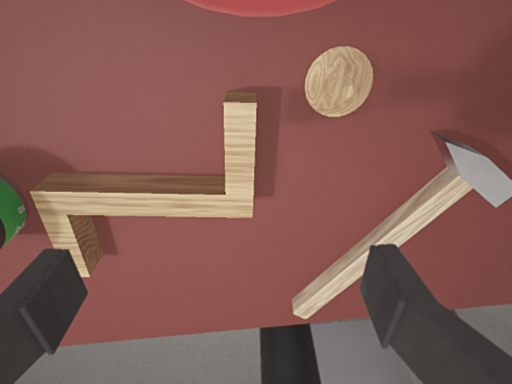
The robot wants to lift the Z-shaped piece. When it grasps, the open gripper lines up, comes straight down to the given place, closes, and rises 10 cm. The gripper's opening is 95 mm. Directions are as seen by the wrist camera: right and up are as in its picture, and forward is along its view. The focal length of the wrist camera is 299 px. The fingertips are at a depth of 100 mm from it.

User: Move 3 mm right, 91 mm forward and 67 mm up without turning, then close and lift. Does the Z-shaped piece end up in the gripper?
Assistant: Yes

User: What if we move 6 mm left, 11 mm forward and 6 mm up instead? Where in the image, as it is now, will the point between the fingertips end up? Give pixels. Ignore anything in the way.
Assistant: (208, 245)

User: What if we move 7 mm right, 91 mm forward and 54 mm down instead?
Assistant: (249, 317)

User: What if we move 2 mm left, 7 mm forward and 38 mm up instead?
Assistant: (220, 159)

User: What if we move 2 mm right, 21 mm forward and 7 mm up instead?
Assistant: (234, 239)

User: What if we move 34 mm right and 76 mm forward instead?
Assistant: (294, 235)

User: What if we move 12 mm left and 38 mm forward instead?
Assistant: (206, 247)

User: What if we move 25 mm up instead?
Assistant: (222, 195)
